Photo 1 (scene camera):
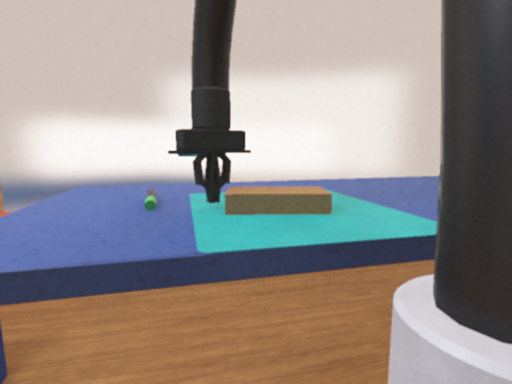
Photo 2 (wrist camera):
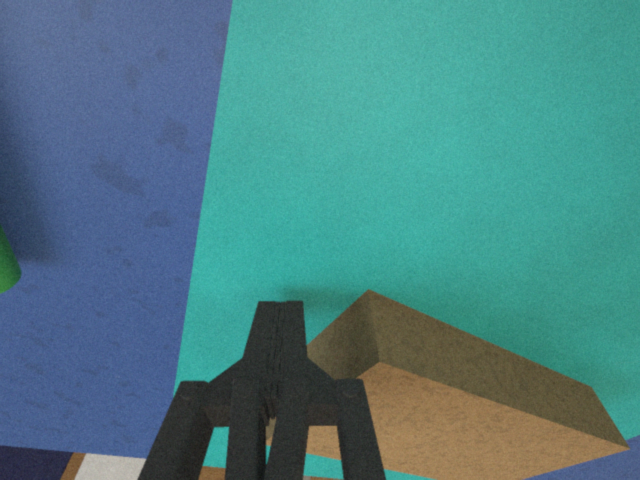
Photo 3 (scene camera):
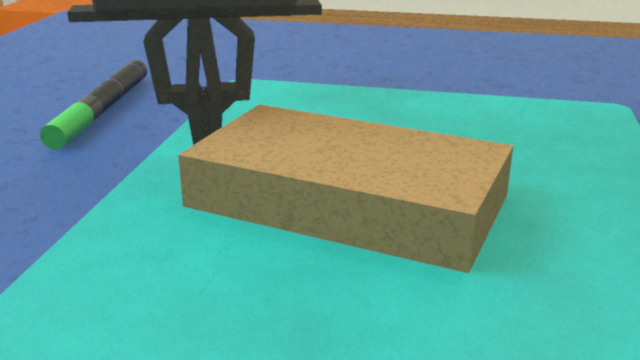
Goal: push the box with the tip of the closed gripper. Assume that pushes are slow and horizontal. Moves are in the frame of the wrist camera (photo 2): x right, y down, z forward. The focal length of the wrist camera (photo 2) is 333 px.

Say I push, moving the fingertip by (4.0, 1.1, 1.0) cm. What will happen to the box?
It slides, and turns clockwise by about 15° (seen from above).

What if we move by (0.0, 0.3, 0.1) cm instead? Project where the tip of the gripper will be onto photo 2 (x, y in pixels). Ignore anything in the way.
(282, 320)
